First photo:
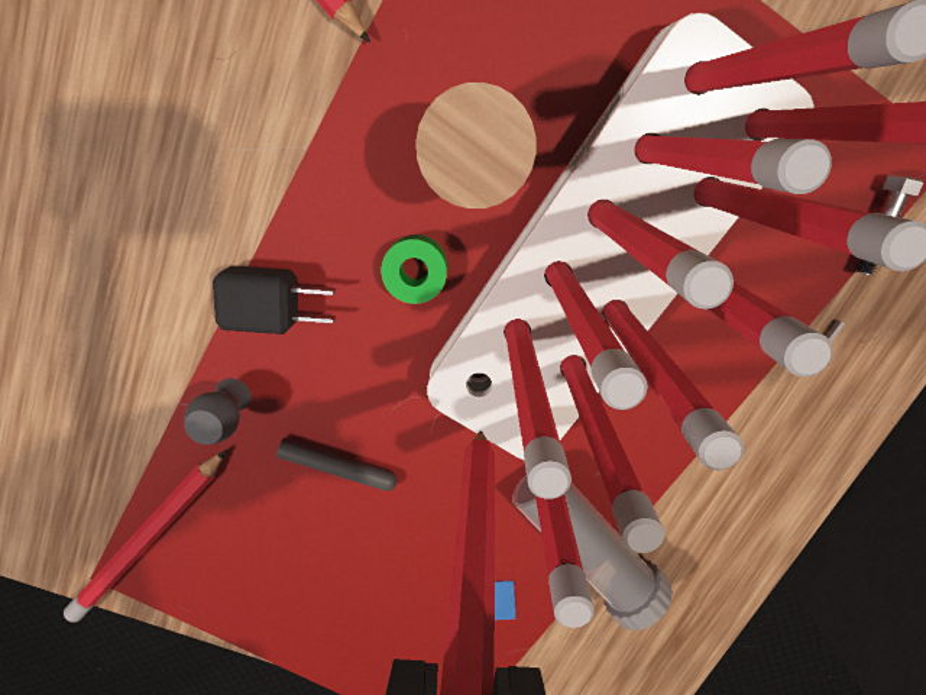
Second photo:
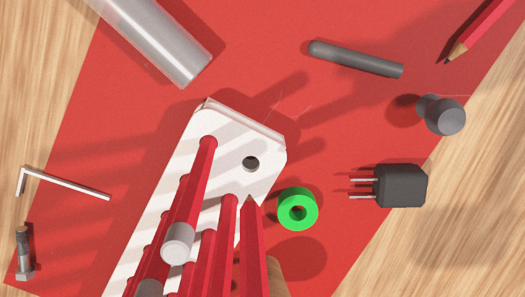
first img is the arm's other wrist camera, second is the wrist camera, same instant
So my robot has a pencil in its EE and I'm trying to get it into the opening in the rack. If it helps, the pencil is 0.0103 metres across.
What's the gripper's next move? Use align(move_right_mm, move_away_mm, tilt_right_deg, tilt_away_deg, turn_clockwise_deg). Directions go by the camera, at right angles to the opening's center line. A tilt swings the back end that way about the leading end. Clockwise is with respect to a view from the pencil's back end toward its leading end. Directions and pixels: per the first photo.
align(-0.2, -0.4, 2, 1, 0)
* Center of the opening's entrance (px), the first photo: (479, 384)
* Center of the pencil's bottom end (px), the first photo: (480, 431)
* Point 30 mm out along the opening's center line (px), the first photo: (479, 416)
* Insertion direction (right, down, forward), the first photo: [0.02, -0.34, 0.94]
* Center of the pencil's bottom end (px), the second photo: (249, 194)
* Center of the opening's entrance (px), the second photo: (250, 164)
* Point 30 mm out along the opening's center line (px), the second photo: (250, 185)
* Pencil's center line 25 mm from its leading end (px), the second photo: (250, 220)
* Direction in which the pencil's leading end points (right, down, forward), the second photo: [-0.05, -0.36, 0.93]
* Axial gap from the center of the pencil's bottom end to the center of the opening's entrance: 41.6 mm
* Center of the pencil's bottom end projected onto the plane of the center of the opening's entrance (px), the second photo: (250, 163)
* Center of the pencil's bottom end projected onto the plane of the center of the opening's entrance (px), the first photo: (479, 385)
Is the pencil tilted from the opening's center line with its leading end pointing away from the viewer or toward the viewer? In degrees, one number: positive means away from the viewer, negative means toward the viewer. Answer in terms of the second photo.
-1
